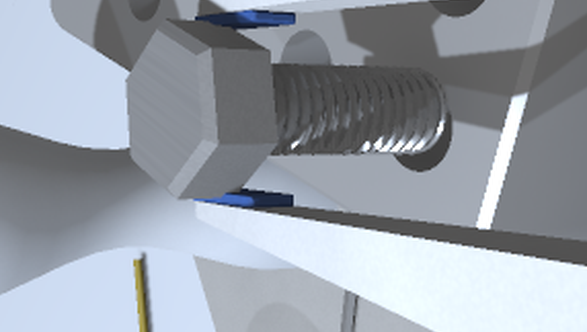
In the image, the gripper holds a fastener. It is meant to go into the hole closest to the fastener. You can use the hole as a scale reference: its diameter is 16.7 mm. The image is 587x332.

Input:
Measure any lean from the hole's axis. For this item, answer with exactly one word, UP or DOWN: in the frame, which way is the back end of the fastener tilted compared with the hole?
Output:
UP
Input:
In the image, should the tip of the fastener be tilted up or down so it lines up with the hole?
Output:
up
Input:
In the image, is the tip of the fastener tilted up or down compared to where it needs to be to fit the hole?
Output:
down
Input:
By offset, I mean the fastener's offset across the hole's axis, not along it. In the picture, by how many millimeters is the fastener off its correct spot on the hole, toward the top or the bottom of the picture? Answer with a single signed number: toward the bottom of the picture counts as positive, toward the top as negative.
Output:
-3 mm
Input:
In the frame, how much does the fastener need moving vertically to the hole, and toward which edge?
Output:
3 mm, toward the bottom edge
